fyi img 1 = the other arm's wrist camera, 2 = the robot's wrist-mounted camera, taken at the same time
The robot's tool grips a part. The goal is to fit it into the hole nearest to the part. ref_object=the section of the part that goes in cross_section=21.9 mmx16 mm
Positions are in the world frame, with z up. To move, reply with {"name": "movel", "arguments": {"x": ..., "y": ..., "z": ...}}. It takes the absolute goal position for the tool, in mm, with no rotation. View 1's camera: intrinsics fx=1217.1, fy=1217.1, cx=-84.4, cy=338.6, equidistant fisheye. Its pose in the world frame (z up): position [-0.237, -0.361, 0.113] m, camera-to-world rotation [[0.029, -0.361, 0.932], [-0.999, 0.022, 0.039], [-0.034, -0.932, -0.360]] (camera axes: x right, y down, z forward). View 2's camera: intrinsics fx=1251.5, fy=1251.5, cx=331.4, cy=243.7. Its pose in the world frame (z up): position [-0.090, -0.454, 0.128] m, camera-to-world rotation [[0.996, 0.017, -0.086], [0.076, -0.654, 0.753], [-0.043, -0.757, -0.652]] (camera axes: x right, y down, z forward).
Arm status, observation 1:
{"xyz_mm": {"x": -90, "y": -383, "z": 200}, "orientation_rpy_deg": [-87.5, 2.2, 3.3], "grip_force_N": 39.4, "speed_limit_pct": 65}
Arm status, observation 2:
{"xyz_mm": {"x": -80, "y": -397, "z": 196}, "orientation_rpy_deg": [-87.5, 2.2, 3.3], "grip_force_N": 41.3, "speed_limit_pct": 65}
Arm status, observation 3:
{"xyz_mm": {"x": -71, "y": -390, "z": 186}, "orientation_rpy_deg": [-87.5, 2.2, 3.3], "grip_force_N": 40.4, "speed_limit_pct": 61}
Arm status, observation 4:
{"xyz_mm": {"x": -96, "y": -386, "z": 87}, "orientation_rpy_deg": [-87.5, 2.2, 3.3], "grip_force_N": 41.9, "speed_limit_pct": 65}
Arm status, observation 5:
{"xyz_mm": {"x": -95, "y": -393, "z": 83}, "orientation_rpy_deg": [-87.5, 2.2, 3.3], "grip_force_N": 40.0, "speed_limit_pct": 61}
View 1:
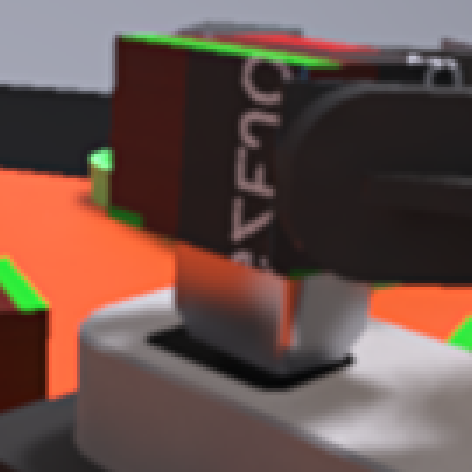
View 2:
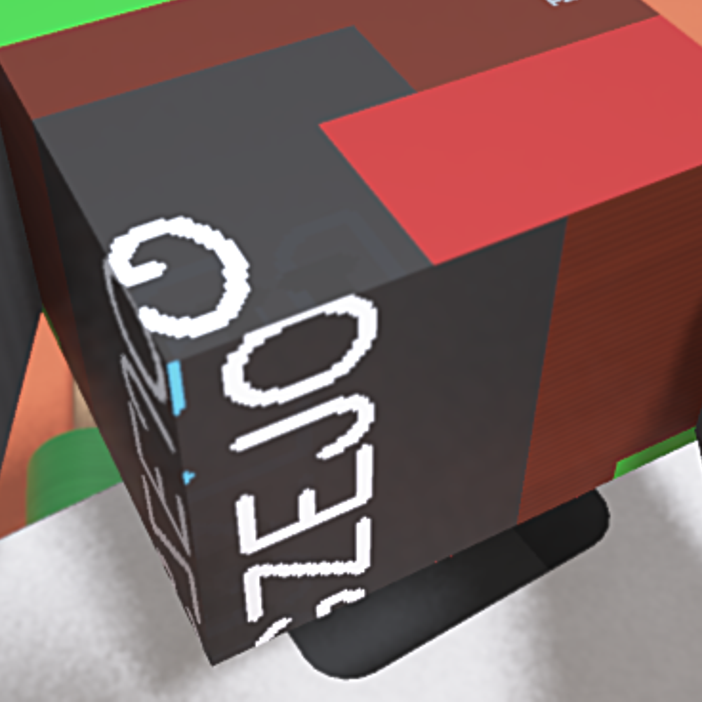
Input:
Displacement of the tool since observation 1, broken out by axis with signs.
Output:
{"x": -5, "y": -10, "z": -117}
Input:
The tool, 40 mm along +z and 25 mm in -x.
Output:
{"name": "movel", "arguments": {"x": -120, "y": -393, "z": 123}}
